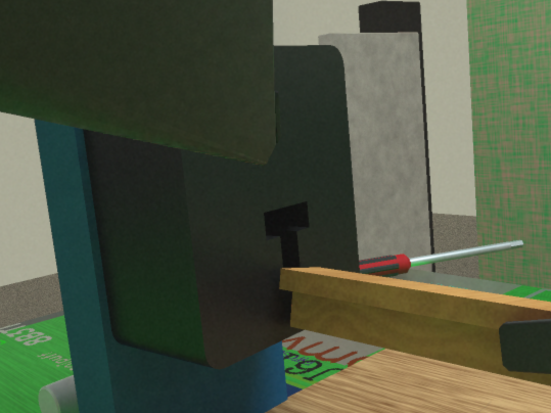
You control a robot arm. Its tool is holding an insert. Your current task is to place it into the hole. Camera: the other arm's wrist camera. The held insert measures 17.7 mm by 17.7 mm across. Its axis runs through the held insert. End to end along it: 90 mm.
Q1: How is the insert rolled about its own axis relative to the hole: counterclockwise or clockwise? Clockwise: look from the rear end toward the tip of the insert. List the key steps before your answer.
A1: Across its tip, its midline runs from x=295, y=324 to x=299, y=269
Matched to the hole, that would run from x=299, y=323 to x=295, y=269
So it's rolled about 13° clockwise
So: Clockwise
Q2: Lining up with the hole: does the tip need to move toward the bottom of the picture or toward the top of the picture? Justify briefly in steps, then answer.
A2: Tip at x=297, y=296, hole at x=289, y=239
Gap along the axis ≈ 1.7 mm
Pushed straight in, it lands at x=293, y=296
Its miss has a component of 56.0 px toward the bottom of the picture
Scale that way ≈ 3.31 px/mm
Offset = 56.0 / 3.31 = 16.9 mm
So: Up
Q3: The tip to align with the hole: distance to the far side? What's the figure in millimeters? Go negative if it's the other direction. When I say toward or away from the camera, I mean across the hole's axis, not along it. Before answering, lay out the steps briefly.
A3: Tip at x=297, y=296, hole at x=289, y=239
Gap along the axis ≈ 1.7 mm
Pushed straight in, it lands at x=293, y=296
Its miss has a component of 10.1 px to the far side
Scale that way ≈ 2.13 px/mm
Offset = 10.1 / 2.13 = 4.7 mm
So: -4.7
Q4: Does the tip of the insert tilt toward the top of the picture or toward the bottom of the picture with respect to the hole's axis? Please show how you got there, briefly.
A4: Tip at x=297, y=296
50 mm back along its center line: x=443, y=324
If it were straight, that would be at x=445, y=318
The difference has a component of 6.2 px toward the bottom of the picture
At about 3.92 px/mm, that's 6.2 / 3.92 = 1.6 mm
Its rear end leans asin(1.6 / 50) = 2° that way, so its tip points toward the top of the picture
So: Up
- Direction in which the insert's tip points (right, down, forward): [-0.74, -0.08, 0.66]
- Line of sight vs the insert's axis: 50 degrees
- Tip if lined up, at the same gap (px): x=293, y=239
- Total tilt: 2 degrees
